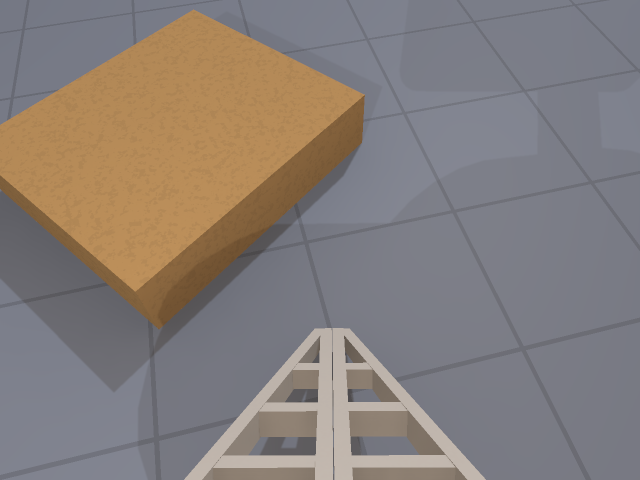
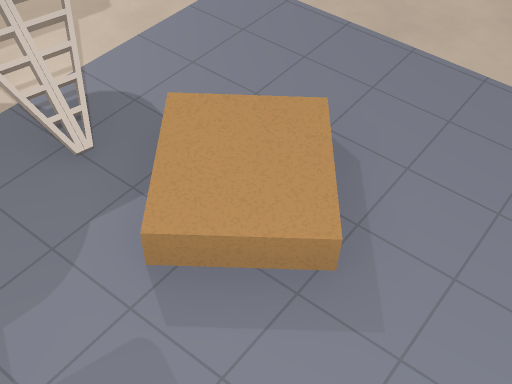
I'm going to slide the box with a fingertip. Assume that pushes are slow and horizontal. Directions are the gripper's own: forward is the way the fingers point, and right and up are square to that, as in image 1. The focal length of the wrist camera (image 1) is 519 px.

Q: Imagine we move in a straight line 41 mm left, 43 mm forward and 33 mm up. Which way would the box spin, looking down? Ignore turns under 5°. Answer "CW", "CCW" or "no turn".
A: no turn
